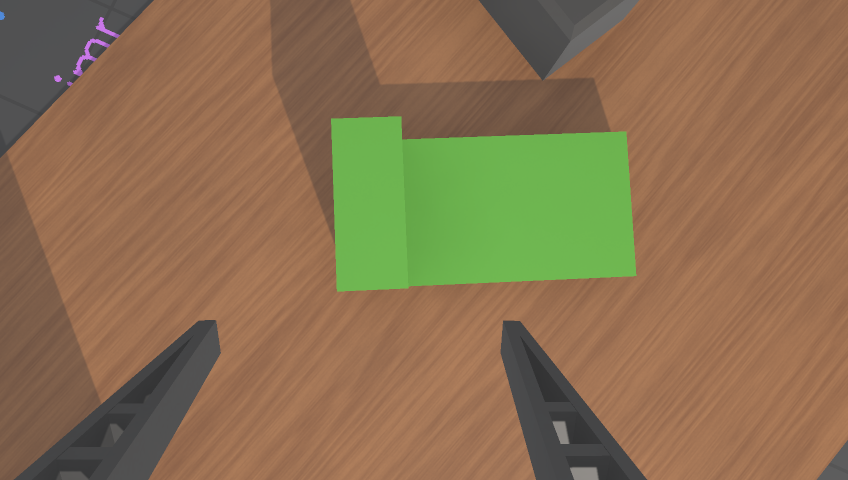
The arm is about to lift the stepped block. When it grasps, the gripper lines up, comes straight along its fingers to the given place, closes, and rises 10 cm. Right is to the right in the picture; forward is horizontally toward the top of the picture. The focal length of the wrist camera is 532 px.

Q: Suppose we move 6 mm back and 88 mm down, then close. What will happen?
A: The fingers miss it, and close on air.

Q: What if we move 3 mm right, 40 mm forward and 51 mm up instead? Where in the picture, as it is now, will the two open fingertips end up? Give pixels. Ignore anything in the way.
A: (111, 61) and (595, 69)

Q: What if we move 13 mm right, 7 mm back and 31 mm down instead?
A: (304, 347) and (528, 347)

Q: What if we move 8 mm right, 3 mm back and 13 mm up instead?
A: (238, 361) and (554, 360)
